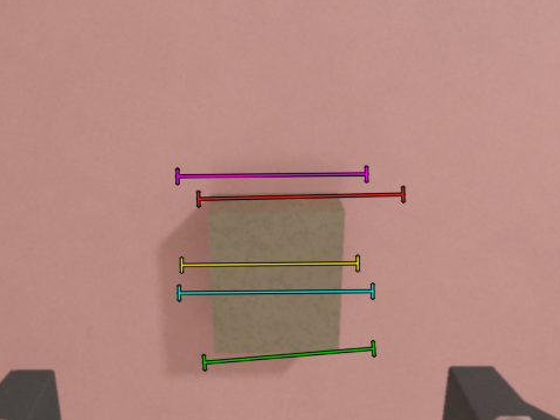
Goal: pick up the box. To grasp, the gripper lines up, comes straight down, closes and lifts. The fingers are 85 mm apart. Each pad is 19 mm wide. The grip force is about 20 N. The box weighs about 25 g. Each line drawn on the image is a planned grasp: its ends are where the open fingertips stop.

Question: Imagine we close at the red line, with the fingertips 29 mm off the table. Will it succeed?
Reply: No.
